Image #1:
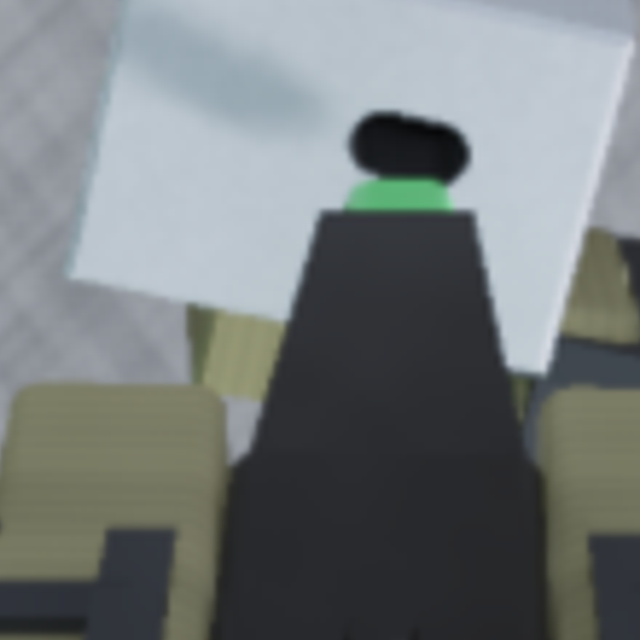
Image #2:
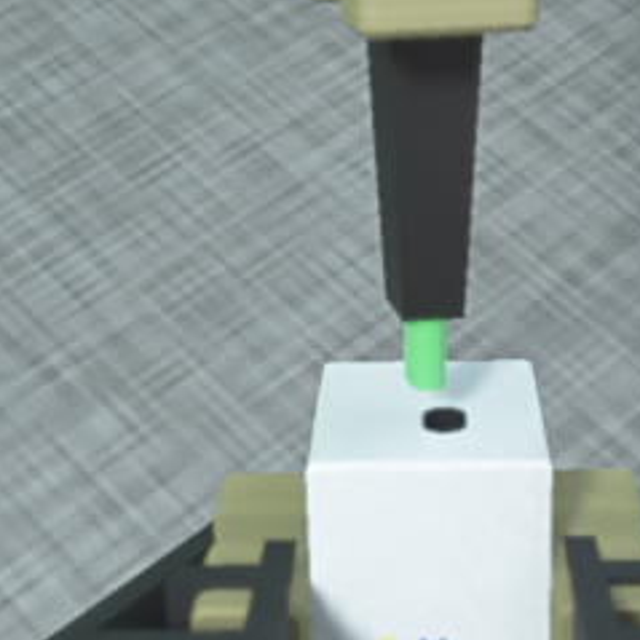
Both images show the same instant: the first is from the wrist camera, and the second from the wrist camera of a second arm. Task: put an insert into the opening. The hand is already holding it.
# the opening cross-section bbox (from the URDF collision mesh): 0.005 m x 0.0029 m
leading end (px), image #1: (398, 205)
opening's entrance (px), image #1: (409, 149)
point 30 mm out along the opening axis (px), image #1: (411, 486)
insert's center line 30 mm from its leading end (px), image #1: (385, 551)
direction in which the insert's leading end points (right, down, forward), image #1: [0.02, -0.40, 0.91]
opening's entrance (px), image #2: (444, 419)
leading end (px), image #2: (424, 381)
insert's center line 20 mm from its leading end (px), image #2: (422, 95)
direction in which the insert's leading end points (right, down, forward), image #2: [0.01, 0.95, 0.32]
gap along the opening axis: 2.8 mm
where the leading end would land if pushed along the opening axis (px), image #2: (425, 419)
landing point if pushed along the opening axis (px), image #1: (398, 178)

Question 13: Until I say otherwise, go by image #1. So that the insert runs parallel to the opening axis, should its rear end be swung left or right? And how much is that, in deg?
right, 0.8°

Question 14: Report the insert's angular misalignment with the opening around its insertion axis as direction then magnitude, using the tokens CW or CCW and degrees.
CCW 12.1

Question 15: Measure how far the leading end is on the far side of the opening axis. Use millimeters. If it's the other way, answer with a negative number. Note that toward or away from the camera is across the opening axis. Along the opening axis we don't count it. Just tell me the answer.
1.3

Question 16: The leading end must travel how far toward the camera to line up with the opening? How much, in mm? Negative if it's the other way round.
1.3
